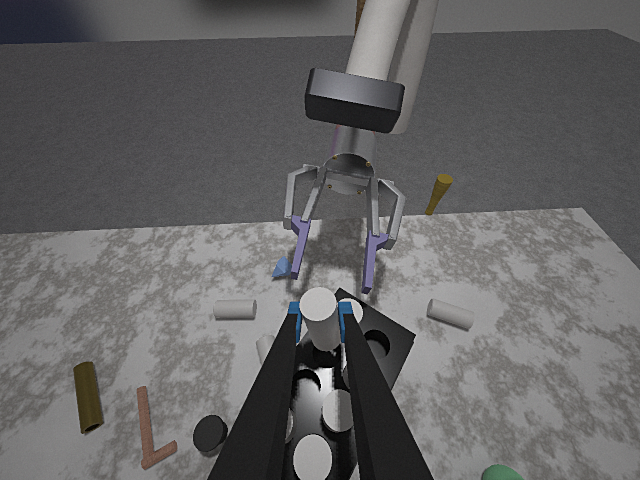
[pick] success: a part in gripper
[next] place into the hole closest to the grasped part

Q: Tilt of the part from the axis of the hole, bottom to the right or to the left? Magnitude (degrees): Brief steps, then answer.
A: Bottom at [326, 336]
30 mm back along its center line: [321, 316]
If it were straight, that would be at [327, 321]
The difference has a component of 5.9 px to the left
At about 1.63 px/mm, that's 5.9 / 1.63 = 3.6 mm
Its upper end leans asin(3.6 / 30) = 7° that way, so its bottom points to the right
Final answer: Right, 7°
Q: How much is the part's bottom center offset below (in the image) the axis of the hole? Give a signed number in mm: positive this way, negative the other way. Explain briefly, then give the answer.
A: Bottom at [326, 336], hole at [326, 352]
Gap along the axis ≈ 25.9 mm
Pushed straight in, it lands at [326, 346]
Its miss has a component of 6.3 px toward the top of the picture
Scale that way ≈ 1.36 px/mm
Offset = 6.3 / 1.36 = 4.6 mm
Final answer: -4.6
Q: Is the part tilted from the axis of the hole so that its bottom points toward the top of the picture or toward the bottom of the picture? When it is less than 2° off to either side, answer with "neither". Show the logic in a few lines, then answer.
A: Bottom at [326, 336]
30 mm back along its center line: [321, 316]
If it were straight, that would be at [327, 321]
The difference has a component of 4.6 px toward the top of the picture
At about 1.6 px/mm, that's 4.6 / 1.6 = 2.9 mm
Its upper end leans asin(2.9 / 30) = 6° that way, so its bottom points toward the bottom of the picture
Final answer: Down
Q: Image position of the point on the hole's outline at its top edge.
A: [326, 337]
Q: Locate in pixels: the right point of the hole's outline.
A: [341, 352]
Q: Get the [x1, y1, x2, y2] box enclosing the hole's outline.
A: [312, 337, 341, 368]
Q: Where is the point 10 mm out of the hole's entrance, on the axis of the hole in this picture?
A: [327, 349]
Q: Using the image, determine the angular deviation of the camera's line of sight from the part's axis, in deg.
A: 23°
